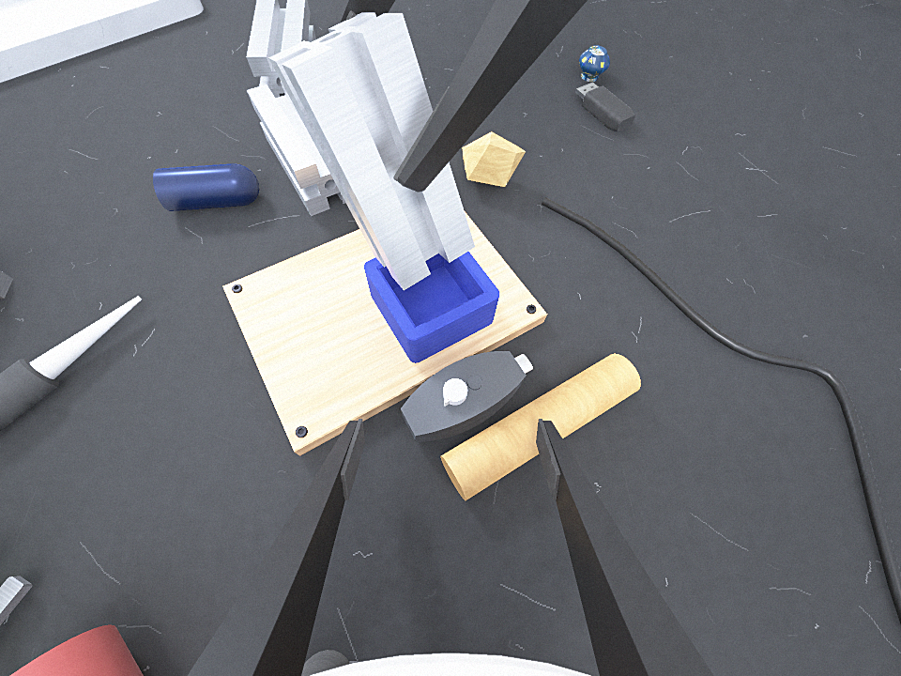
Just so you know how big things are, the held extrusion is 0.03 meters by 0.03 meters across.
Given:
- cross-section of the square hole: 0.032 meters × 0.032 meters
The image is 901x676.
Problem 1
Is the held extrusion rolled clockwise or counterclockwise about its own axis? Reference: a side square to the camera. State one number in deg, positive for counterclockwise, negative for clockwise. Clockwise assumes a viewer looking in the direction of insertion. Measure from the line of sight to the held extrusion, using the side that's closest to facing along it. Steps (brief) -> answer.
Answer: Across its bottom, its midline runs from (387, 271) to (455, 231)
Square to the camera, that would run from (385, 267) to (458, 235)
So it's rolled about 13° counterclockwise
=> 13

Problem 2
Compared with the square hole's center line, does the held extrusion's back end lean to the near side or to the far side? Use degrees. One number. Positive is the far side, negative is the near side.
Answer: 17

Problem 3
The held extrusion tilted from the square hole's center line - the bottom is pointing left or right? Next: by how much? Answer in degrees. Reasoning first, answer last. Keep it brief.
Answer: Bottom at (421, 251)
50 mm back along its center line: (363, 115)
If it were straight, that would be at (416, 132)
The difference has a component of 55.3 px left
At about 3.58 px/mm, that's 55.3 / 3.58 = 15.4 mm
Its back end leans asin(15.4 / 50) = 18° that way, so its bottom points right
=> right, 18°

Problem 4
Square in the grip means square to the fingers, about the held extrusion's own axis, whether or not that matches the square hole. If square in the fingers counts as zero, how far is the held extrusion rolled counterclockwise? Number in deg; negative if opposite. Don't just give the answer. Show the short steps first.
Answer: Across its bottom, its midline runs from (387, 271) to (455, 231)
Square in the fingers, that would run from (391, 274) to (451, 229)
So it's rolled about 10° clockwise
=> -10
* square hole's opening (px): (431, 279)
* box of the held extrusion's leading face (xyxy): [373, 217, 475, 290]
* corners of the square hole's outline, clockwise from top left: (378, 267), (444, 237), (484, 291), (415, 325)
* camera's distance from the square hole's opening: 17.5 cm
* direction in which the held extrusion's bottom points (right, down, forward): [0.29, 0.65, 0.70]
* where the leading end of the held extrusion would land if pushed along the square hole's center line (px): (423, 278)
